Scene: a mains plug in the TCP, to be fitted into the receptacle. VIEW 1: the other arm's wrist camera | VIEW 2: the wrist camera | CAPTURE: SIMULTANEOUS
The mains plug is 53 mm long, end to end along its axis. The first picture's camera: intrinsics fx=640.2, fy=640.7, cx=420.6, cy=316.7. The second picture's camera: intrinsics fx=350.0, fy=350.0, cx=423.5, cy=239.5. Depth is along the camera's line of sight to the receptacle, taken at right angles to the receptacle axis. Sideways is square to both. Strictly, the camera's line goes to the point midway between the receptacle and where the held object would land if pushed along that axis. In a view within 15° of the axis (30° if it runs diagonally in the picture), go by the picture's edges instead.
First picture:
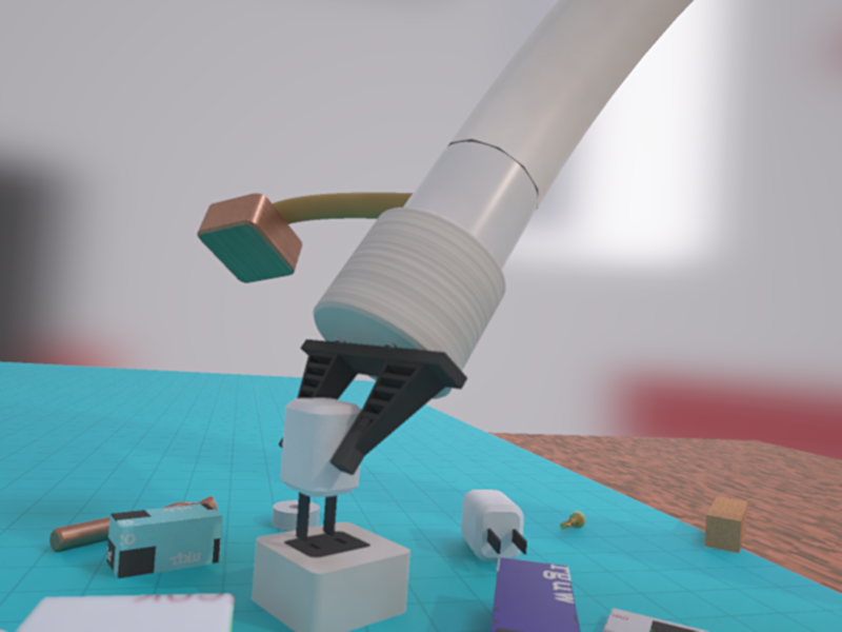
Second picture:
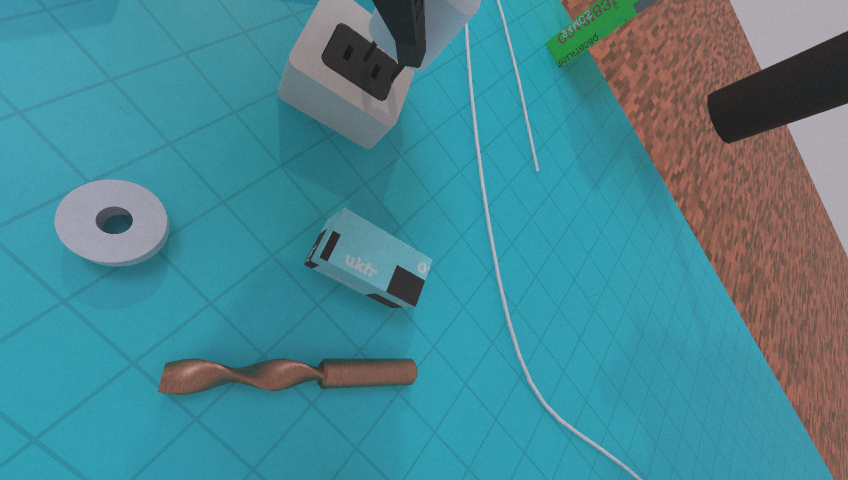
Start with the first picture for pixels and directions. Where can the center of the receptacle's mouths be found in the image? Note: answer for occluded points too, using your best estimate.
(327, 543)
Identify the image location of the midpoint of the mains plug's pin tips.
(315, 536)
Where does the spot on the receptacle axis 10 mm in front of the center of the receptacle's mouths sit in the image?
(329, 518)
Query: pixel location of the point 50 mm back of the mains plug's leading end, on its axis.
(324, 409)
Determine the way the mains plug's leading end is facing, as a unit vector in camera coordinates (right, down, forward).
[-0.07, 1.00, -0.03]
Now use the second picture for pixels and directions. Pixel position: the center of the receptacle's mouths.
(362, 62)
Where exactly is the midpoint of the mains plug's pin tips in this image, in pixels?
(380, 65)
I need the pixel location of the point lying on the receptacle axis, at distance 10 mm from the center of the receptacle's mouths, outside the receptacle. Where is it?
(372, 46)
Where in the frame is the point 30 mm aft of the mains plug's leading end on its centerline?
(417, 13)
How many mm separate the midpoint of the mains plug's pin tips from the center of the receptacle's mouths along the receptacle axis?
4 mm
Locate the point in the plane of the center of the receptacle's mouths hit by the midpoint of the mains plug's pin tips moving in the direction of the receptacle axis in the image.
(376, 71)
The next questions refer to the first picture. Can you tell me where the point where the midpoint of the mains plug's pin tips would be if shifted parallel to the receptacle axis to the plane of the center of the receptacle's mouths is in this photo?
(314, 546)
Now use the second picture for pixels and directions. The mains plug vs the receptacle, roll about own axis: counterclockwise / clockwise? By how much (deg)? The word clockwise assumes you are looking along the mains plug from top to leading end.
0 deg
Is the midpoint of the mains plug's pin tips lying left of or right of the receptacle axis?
Right
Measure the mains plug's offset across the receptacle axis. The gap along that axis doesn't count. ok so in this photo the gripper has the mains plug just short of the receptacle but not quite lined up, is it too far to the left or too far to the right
too far to the right
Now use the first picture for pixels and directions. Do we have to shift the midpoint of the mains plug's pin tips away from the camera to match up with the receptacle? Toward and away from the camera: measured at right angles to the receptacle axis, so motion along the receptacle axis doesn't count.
Yes
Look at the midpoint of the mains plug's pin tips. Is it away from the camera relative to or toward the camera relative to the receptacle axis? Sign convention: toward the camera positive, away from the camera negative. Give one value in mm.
4
